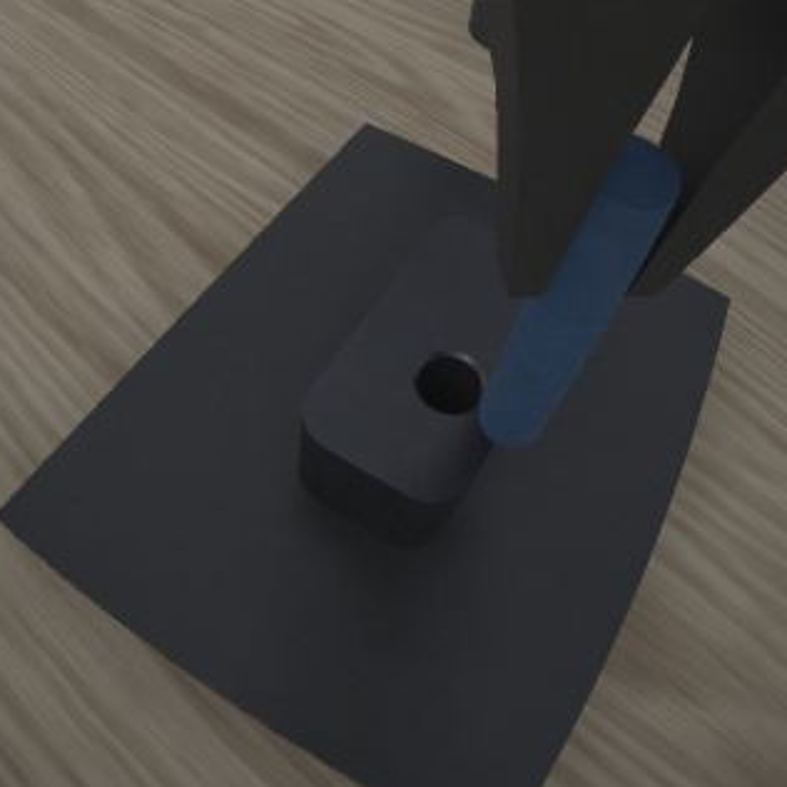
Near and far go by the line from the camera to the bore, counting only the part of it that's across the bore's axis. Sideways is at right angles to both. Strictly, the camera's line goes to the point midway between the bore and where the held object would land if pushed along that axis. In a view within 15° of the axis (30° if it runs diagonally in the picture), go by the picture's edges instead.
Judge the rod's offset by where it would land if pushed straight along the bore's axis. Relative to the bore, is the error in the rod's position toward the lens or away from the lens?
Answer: Toward the lens
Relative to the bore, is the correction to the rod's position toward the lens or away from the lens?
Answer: Away from the lens
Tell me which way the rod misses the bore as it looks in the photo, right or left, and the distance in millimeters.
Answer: Right, 17.6 millimeters
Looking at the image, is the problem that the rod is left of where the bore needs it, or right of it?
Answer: It's right of it.
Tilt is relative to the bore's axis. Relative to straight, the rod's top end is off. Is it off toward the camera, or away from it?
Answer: toward
